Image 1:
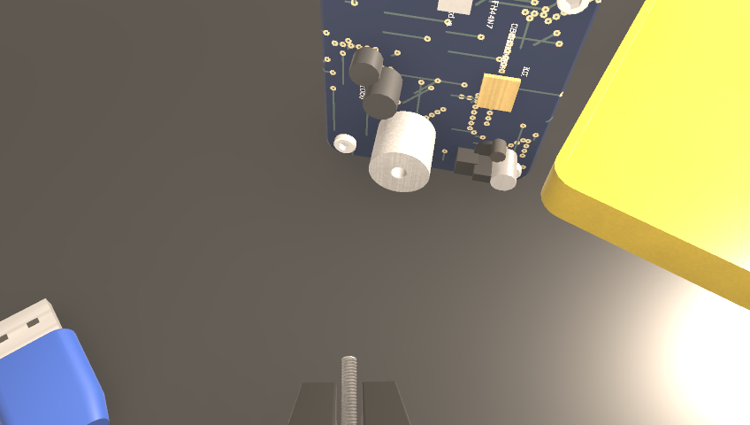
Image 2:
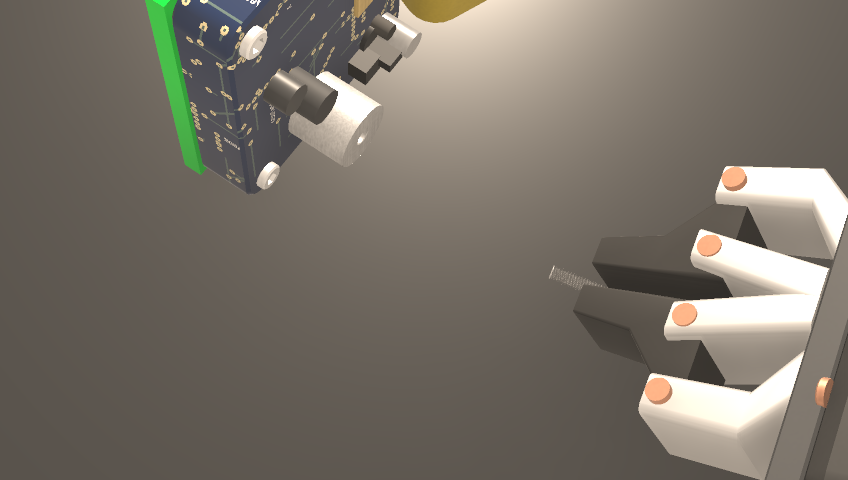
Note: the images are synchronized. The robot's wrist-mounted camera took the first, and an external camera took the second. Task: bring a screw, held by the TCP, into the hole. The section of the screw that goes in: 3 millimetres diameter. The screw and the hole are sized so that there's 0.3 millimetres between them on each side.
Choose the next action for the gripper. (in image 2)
Swing the screw's rear end 10.4° down in the image and 4.7° closer to the camera, pivoting on its tip. Shift the screw 2.6 mm up in the image and 0.6 mm farther from the camera. Then push it straight in.
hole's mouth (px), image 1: [398, 173]
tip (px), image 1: [349, 358]
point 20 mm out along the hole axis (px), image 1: [385, 243]
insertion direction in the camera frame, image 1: [0.16, -0.80, 0.57]
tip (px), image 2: [551, 271]
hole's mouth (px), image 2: [363, 136]
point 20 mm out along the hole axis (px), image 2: [444, 188]
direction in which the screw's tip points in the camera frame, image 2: [-0.92, -0.38, 0.10]
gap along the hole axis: 46.9 mm
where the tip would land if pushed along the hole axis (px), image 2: [355, 146]
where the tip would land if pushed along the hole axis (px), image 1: [388, 172]
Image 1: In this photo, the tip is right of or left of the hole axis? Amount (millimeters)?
left, 2.5 mm
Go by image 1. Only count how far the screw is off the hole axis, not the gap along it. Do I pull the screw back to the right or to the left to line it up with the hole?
right
